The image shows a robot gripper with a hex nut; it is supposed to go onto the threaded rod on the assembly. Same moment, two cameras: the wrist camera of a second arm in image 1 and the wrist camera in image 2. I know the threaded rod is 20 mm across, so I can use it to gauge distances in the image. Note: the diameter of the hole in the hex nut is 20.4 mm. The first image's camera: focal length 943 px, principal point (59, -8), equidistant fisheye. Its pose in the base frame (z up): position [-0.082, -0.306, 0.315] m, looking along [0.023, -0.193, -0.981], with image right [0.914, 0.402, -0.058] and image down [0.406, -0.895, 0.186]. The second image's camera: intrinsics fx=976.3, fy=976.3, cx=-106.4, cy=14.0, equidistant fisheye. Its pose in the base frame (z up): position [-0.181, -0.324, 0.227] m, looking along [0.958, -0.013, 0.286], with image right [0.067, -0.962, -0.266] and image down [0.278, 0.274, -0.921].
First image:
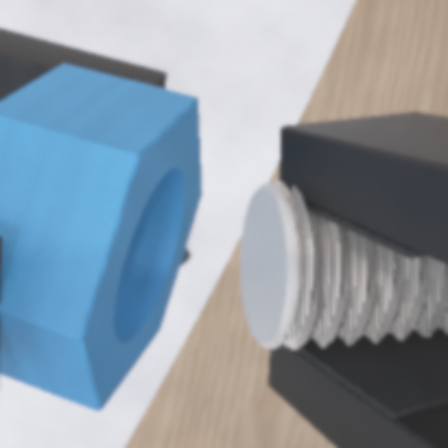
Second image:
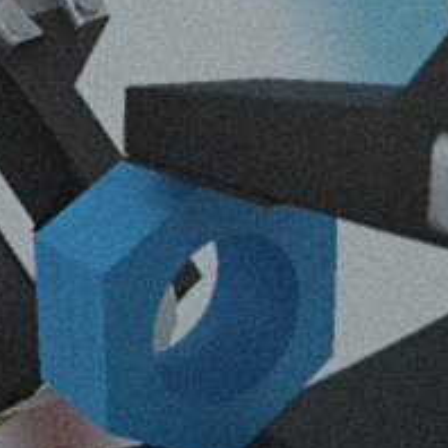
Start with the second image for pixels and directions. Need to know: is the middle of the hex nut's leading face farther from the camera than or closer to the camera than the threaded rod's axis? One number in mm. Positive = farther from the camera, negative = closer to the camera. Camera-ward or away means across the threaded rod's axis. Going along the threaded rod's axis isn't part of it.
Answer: -1.7

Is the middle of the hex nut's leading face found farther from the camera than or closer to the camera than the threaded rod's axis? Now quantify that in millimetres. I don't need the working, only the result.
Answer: 1.7 mm closer

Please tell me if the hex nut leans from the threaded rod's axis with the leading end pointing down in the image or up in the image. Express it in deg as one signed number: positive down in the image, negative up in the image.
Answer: -29

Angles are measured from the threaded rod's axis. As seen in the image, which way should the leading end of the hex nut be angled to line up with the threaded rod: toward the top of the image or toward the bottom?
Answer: bottom
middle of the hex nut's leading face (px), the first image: (151, 256)
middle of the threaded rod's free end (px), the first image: (261, 265)
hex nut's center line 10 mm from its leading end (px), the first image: (70, 230)
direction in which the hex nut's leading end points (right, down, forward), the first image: [0.89, 0.20, -0.40]
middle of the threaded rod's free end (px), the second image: (118, 304)
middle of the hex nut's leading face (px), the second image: (151, 280)
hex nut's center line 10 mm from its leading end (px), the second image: (195, 303)
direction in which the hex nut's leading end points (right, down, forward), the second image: [-0.29, -0.03, 0.96]
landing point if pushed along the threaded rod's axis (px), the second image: (106, 303)
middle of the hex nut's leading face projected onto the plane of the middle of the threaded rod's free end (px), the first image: (265, 254)

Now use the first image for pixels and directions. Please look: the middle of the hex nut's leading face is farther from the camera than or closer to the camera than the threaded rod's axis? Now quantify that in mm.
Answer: 1.4 mm closer
